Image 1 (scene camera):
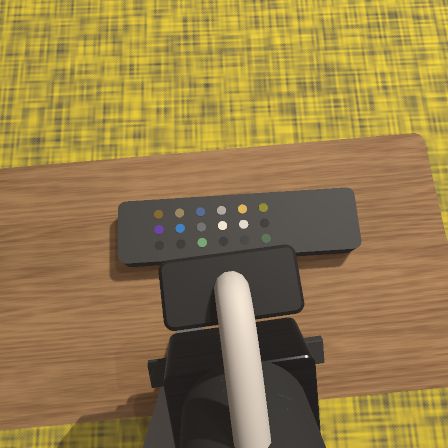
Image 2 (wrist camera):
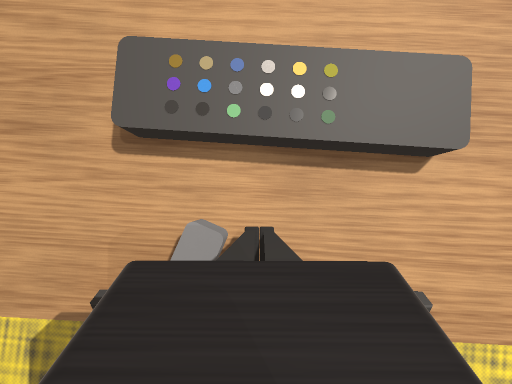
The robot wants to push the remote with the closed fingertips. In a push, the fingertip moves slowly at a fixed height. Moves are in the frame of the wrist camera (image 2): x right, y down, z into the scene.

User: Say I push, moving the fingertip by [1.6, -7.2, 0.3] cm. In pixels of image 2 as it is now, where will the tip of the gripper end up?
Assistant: [287, 99]

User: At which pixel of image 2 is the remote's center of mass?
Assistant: [287, 99]

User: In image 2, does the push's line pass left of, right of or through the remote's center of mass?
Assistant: Through it

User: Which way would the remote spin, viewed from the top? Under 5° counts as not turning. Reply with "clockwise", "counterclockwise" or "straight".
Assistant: straight

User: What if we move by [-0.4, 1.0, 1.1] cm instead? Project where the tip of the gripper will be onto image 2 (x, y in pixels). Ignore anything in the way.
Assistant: [252, 245]
